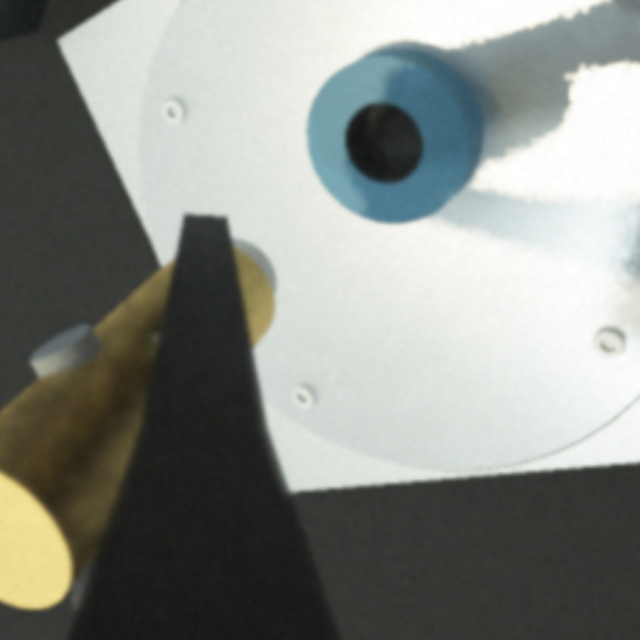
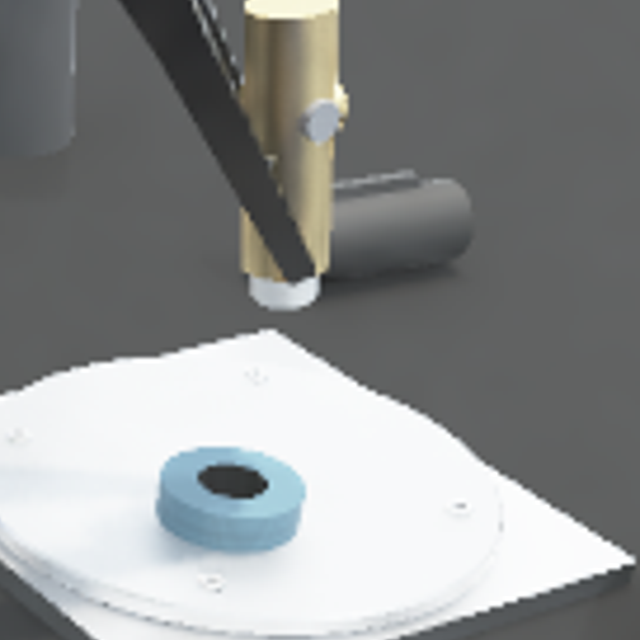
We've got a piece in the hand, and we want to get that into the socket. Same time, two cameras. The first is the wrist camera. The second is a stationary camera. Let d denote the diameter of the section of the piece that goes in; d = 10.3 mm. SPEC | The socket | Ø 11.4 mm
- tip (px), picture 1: (239, 274)
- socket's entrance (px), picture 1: (382, 143)
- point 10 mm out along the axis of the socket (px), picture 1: (352, 164)
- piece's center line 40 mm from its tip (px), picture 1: (49, 479)
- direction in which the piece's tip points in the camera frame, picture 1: [0.42, -0.40, 0.82]
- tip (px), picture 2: (284, 295)
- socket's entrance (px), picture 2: (233, 481)
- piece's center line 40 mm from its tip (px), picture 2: (290, 50)
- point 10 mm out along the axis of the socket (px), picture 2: (242, 427)
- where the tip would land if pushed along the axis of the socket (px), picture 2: (257, 453)
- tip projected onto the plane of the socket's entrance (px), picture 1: (341, 200)
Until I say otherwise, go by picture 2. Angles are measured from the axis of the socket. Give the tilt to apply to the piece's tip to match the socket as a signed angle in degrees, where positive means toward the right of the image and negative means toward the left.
-8°
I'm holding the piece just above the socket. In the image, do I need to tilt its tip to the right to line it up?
No
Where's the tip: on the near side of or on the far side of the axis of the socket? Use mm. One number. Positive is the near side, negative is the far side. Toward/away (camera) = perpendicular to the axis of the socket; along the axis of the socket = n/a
-11
